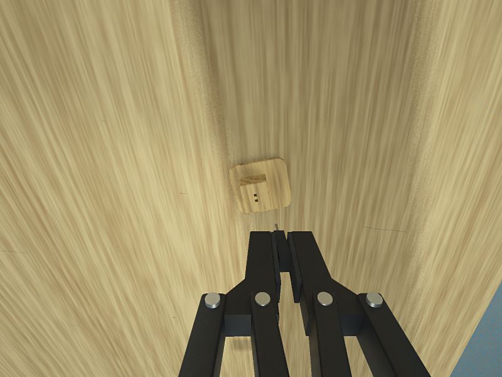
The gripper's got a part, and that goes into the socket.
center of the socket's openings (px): [255, 198]
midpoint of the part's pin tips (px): [275, 227]
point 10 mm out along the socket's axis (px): [256, 208]
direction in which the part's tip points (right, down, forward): [-0.07, -0.50, 0.87]
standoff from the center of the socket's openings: 26 mm
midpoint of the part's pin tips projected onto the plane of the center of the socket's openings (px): [271, 198]

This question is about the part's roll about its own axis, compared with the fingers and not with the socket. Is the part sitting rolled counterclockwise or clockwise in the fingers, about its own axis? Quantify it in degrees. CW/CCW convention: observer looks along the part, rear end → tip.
Unclear from this view: somewhere between 8° clockwise and 25° counterclockwise. I'd look again from closer, or from another side.

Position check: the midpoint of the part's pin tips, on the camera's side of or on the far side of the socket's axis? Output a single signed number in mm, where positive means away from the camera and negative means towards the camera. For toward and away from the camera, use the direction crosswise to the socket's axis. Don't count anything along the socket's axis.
1

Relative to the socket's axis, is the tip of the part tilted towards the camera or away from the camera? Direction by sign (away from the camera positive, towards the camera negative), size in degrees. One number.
0

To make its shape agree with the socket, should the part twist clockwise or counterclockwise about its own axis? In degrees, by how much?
Unclear from this view: somewhere between 15° clockwise and 18° counterclockwise. I'd look again from closer, or from another side.
